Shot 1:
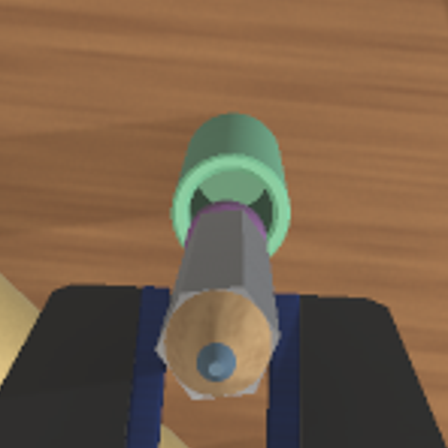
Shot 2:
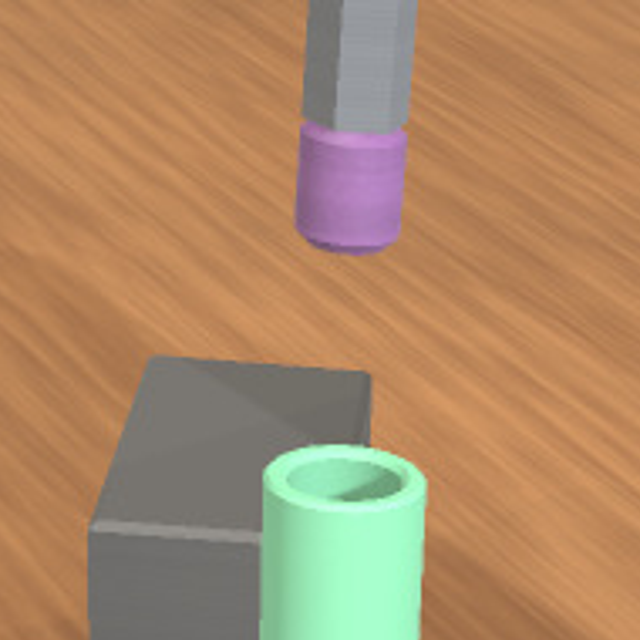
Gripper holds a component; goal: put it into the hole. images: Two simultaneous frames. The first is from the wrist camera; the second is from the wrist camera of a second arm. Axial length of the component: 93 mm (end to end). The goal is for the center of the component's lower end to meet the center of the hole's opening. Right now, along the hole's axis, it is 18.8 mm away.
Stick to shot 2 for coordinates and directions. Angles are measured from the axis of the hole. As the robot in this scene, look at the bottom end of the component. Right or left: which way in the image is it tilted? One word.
left
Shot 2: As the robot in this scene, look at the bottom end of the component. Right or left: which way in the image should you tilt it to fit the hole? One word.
right
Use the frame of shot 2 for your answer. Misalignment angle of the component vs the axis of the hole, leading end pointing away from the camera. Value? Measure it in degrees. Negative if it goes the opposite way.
-1
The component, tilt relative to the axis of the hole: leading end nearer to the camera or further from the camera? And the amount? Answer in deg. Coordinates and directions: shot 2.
1 degree nearer
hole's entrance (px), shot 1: [230, 213]
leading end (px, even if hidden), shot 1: [226, 238]
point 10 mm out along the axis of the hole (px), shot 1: [230, 224]
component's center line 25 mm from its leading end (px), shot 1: [224, 261]
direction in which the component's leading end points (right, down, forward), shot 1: [-0.02, -0.01, 1.00]
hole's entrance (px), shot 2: [345, 474]
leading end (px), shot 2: [345, 242]
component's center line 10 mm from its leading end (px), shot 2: [355, 110]
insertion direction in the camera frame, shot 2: [-0.09, 0.84, 0.54]
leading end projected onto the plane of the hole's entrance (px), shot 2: [338, 474]
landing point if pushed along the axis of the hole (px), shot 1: [227, 217]
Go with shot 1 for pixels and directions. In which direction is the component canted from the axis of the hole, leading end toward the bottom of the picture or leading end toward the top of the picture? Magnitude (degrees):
3 degrees down
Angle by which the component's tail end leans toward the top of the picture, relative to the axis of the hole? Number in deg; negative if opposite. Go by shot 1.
3
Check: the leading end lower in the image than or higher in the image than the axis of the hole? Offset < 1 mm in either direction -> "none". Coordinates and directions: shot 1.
none
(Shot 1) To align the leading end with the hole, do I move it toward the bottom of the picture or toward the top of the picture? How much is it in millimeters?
0 mm
